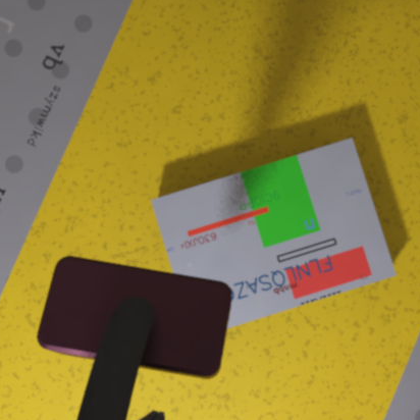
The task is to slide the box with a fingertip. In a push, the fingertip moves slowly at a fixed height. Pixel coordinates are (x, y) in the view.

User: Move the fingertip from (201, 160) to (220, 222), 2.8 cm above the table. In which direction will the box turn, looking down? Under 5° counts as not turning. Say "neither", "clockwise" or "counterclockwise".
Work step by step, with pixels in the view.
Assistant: In the view, it goes mostly down.
The center of mass is at (272, 237).
The push's line passes left of the center of mass.
Pushing down, left of the center of mass, turns it counterclockwise.
Answer: counterclockwise
